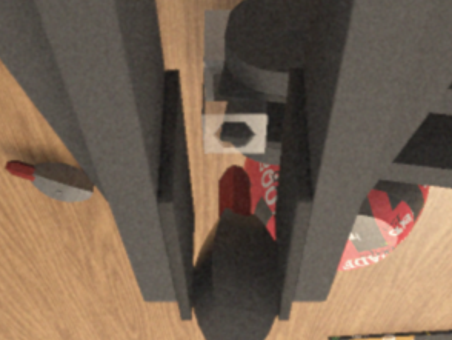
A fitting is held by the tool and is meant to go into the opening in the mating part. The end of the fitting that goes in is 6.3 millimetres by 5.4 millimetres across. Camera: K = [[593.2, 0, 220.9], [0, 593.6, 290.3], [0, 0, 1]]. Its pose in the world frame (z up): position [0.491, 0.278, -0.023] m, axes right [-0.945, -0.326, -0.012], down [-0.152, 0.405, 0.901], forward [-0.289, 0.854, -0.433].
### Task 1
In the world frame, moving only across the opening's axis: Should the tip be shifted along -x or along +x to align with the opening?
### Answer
+x
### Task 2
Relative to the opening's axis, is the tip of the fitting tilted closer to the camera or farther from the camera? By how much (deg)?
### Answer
0°
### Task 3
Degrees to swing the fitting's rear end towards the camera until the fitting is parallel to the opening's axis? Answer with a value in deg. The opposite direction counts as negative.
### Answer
0
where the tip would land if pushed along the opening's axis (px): (234, 141)
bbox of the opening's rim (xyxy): [215, 122, 253, 146]
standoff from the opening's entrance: 6.3 mm
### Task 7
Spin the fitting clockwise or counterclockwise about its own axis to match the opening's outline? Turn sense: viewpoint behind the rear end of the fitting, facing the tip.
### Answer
counterclockwise
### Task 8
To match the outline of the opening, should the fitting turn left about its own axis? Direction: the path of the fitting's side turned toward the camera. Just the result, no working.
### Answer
yes
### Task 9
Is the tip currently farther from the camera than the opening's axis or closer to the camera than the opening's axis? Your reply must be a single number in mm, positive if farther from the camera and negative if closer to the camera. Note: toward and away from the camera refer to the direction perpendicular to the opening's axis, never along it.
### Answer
+1.9
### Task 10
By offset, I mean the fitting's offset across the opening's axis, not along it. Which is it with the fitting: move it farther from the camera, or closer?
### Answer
Move it closer to the camera, 1.9 mm.
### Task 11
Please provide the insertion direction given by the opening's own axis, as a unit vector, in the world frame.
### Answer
[0.00, 0.01, -1.00]
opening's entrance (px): (234, 134)
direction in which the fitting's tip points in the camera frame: [0.00, -0.89, 0.45]
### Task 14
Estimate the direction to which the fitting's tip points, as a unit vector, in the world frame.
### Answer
[0.01, 0.02, -1.00]
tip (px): (235, 169)
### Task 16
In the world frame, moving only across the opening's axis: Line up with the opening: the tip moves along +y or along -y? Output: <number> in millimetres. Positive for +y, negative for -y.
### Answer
-1.8
